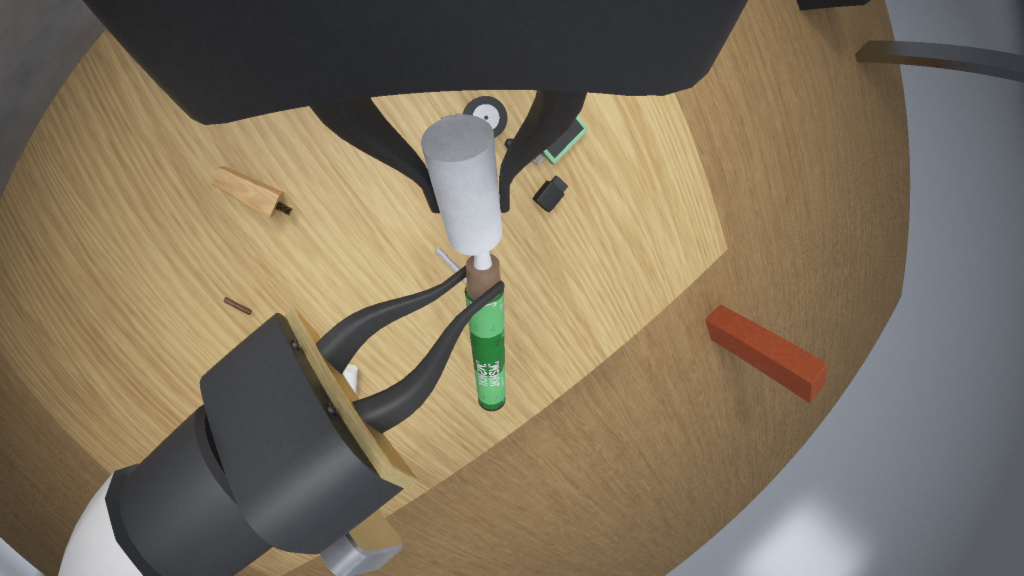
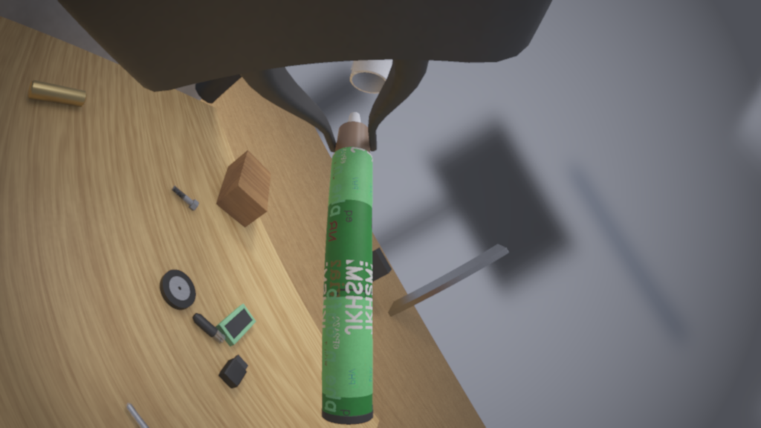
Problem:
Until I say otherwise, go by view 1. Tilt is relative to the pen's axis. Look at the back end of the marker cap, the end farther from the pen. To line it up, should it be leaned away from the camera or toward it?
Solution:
Away
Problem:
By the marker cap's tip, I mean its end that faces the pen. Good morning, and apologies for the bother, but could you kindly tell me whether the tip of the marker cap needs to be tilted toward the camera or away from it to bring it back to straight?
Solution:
Toward
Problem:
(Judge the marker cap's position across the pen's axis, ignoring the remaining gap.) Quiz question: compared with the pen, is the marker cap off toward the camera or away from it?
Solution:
Toward it
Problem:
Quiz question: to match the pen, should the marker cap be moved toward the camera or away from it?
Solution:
Away from it
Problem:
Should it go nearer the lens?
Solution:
No
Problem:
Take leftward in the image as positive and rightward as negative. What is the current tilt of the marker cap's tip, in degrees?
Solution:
-4°
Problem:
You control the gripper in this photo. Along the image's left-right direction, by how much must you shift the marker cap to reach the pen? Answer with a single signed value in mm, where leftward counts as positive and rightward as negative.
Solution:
-2.2 mm
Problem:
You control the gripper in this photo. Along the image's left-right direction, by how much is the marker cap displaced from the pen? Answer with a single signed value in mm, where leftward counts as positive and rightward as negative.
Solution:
+2.2 mm
